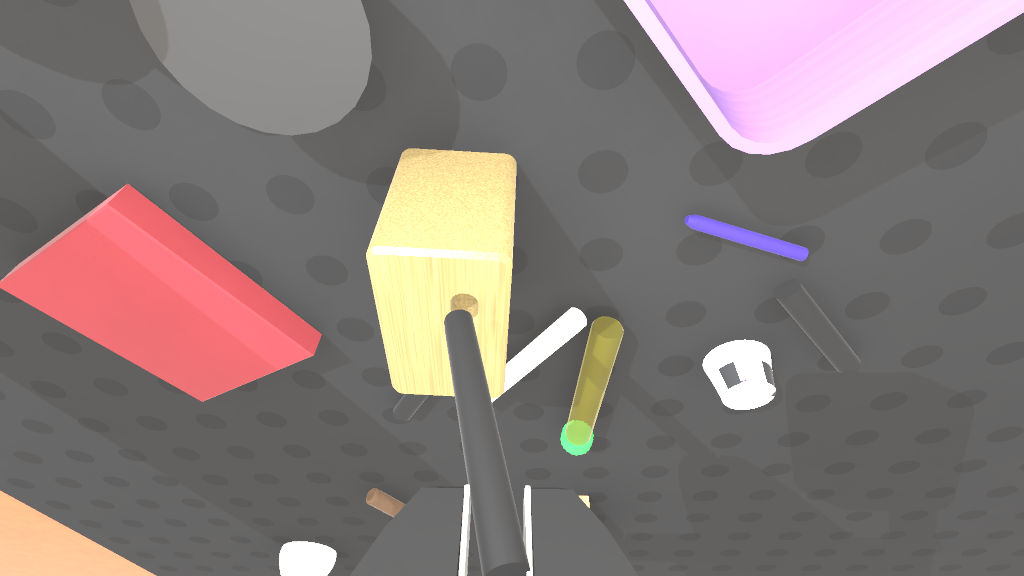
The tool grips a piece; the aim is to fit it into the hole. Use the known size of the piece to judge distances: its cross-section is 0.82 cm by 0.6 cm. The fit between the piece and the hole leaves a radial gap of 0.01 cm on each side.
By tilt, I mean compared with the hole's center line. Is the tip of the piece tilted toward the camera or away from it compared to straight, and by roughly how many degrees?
Away from the camera, 11°

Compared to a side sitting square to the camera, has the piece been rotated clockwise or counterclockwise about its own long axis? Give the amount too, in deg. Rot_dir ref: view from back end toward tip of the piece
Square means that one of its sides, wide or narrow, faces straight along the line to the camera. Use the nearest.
6° clockwise

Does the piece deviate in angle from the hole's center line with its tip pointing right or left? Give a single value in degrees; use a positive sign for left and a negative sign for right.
+12

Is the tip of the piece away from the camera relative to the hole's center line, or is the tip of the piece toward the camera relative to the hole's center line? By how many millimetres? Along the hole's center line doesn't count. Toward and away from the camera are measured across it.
2 mm toward

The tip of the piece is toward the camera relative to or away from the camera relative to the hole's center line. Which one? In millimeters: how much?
2 mm toward

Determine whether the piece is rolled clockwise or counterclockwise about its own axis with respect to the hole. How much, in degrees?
1° counterclockwise

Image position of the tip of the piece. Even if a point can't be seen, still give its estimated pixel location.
(458, 325)

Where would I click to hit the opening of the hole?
(464, 306)

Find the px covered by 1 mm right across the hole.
4.5

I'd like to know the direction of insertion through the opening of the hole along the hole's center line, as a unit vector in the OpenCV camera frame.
[0.03, -0.70, 0.72]

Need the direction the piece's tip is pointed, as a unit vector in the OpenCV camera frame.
[-0.20, -0.57, 0.80]

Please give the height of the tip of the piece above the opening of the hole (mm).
7

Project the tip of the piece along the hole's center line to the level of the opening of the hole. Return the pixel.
(462, 299)

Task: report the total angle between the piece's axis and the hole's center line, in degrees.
16
